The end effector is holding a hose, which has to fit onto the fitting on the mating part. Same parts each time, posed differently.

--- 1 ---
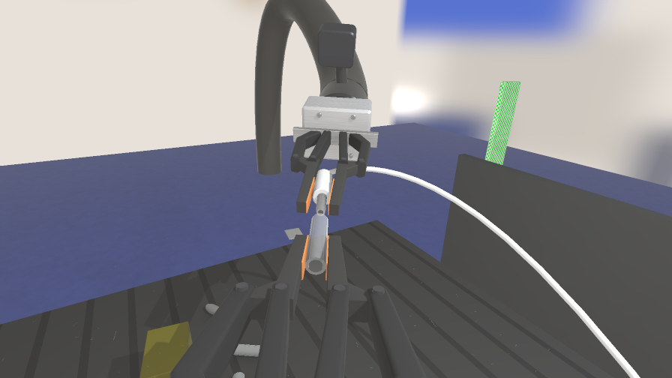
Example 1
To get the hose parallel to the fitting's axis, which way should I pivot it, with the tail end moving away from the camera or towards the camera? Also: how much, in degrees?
0 degrees
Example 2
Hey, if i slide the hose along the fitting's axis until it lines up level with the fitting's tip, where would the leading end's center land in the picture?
(320, 212)

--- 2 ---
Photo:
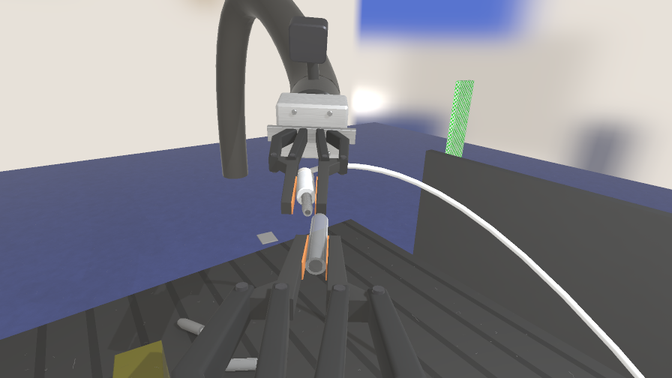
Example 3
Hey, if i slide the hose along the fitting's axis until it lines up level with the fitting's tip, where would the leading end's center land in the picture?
(319, 219)

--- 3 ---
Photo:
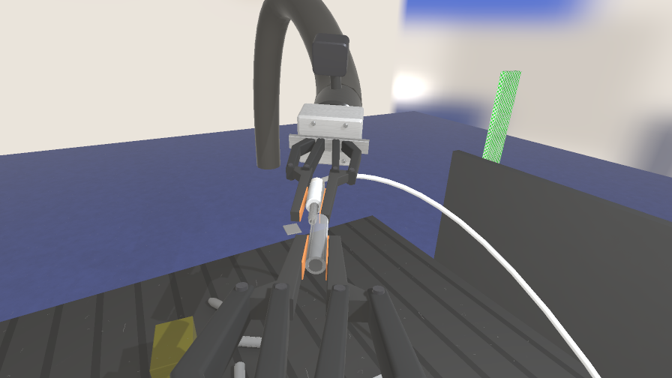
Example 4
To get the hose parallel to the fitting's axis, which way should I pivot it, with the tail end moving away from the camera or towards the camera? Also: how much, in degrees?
away, 3 degrees
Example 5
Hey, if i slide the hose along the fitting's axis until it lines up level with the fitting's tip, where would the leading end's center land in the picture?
(321, 201)

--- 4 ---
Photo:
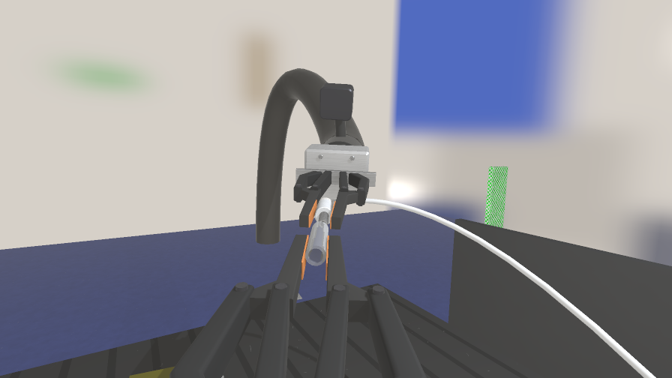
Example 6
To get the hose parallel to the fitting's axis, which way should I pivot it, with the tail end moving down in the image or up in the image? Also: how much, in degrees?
up, 1 degree
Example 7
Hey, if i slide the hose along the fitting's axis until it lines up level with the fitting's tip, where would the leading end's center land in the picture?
(321, 223)

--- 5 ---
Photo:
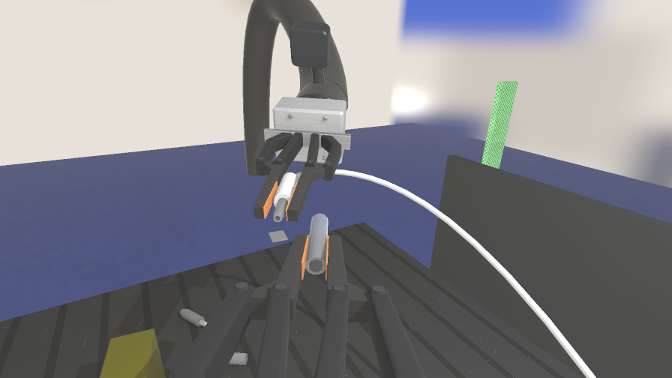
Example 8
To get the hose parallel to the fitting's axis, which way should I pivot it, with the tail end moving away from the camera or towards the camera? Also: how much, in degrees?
0 degrees
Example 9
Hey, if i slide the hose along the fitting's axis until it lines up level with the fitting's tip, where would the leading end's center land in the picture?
(319, 218)

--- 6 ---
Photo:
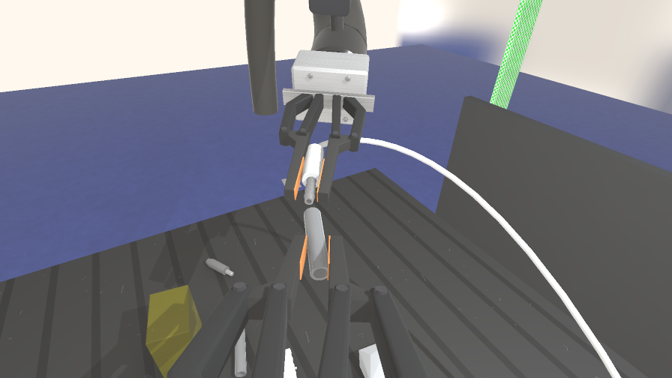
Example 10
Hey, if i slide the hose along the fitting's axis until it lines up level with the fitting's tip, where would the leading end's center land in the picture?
(312, 204)

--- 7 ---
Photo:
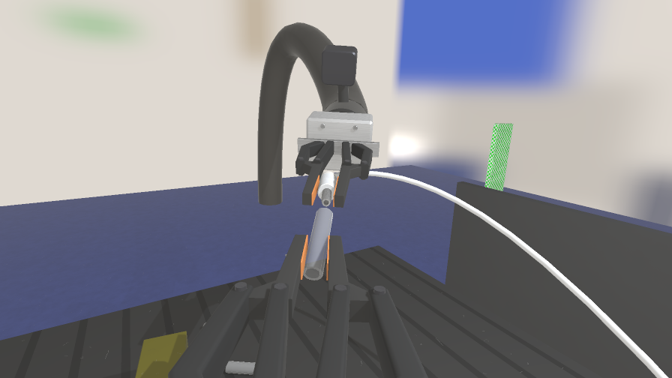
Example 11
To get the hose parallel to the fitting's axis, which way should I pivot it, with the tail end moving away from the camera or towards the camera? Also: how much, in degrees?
towards, 20 degrees
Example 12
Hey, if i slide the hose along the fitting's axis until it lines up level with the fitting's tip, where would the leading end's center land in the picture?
(325, 204)
